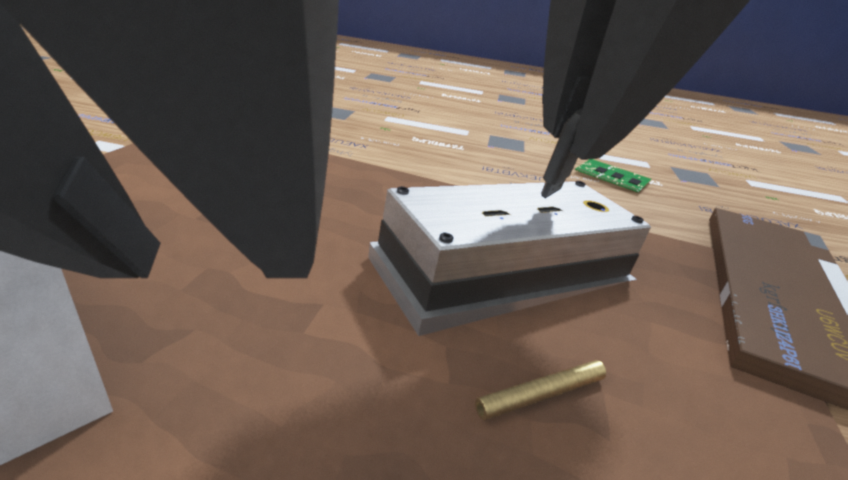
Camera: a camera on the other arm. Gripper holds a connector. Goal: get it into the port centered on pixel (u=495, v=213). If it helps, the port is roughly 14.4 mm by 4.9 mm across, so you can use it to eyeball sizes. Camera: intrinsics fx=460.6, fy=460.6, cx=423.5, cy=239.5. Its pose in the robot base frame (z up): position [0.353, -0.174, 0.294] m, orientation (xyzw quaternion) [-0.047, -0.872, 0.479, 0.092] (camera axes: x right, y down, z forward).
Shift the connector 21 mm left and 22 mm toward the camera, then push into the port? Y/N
No. Swing the connector's back end 3 deg left and 14 deg away from the camera, pivoting on its leading end. Turn it 19 deg clockwise, as seen from its back end. Then make that move, and guide it straight in.
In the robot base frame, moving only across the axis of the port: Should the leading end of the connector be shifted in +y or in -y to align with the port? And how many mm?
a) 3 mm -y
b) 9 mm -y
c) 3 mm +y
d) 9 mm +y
d
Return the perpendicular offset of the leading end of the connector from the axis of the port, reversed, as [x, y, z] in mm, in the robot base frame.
[28.9, 9.2, 2.2]
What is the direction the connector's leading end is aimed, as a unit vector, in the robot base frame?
[0.00, -0.21, -0.98]
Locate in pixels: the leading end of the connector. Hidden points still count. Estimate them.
(549, 192)
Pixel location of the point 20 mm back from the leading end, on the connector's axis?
(564, 158)
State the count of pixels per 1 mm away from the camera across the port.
0.9
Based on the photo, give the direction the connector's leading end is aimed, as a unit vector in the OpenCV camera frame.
[-0.15, 0.71, 0.69]
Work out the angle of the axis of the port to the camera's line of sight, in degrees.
66
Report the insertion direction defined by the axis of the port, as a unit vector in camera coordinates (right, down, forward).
[-0.18, 0.85, 0.49]
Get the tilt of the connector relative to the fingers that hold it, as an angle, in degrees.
4
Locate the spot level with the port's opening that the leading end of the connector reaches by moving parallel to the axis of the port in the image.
(543, 209)
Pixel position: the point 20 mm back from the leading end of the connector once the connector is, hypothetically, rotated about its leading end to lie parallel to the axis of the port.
(563, 153)
